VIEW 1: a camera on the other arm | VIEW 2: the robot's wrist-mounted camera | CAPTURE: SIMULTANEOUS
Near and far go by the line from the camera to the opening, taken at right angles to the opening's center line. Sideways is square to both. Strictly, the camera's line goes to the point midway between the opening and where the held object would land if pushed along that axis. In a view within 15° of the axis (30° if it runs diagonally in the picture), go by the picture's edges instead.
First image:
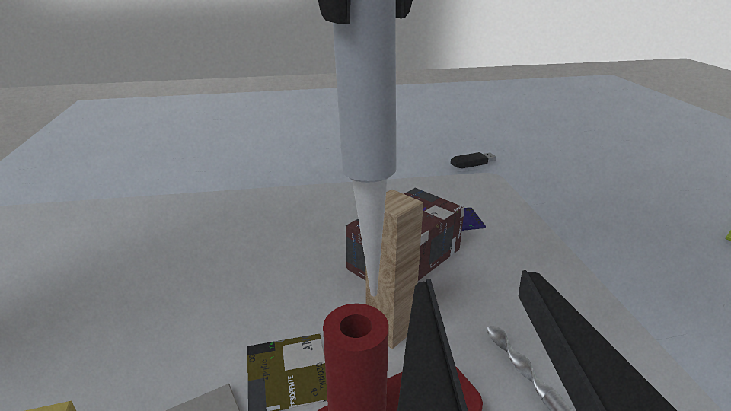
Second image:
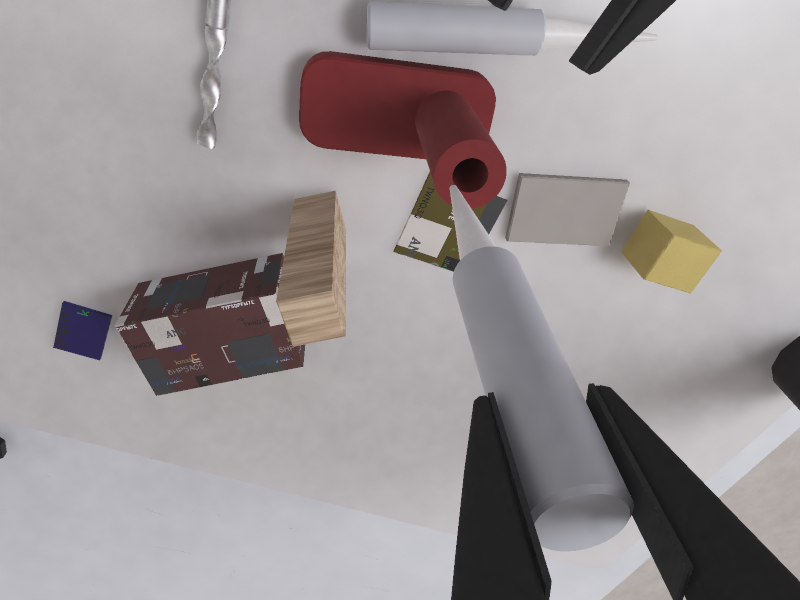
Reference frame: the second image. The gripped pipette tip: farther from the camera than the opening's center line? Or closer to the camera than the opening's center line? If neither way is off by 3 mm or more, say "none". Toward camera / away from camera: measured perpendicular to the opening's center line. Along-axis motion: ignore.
closer

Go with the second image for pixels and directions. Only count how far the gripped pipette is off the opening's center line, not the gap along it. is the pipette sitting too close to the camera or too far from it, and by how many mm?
too close to the camera, 4.0 mm

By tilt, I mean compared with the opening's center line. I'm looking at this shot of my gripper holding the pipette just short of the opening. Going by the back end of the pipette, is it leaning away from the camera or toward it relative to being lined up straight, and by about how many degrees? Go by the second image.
Away from the camera, 3°

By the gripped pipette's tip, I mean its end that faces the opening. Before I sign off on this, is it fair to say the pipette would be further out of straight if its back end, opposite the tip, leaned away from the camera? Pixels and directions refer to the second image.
Yes

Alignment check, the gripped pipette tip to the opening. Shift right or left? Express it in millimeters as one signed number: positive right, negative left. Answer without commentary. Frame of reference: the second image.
6.8

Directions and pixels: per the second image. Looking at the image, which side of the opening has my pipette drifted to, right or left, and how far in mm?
Left, 6.8 mm
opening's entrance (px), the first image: (355, 325)
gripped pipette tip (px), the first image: (373, 294)
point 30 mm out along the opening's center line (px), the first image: (354, 262)
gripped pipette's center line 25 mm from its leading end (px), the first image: (371, 237)
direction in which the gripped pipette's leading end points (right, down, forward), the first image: [0.04, 0.88, 0.47]
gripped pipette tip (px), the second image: (453, 188)
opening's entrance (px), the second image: (470, 175)
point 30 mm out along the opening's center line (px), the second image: (488, 213)
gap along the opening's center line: 12.2 mm
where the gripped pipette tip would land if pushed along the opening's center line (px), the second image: (447, 174)
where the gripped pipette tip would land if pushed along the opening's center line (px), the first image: (373, 318)

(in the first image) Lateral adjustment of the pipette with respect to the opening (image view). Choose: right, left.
Left

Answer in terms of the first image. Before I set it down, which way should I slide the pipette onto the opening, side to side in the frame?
Left
